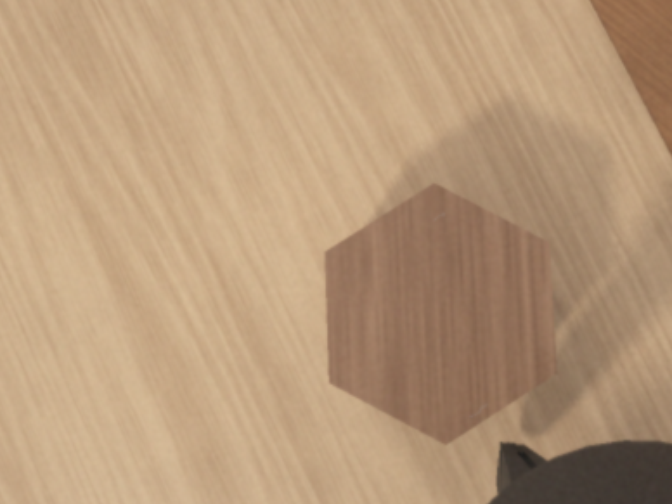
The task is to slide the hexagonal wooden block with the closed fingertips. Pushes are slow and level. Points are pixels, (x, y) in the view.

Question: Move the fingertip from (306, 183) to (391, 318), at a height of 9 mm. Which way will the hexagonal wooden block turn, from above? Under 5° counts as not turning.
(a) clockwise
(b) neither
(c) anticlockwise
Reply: c
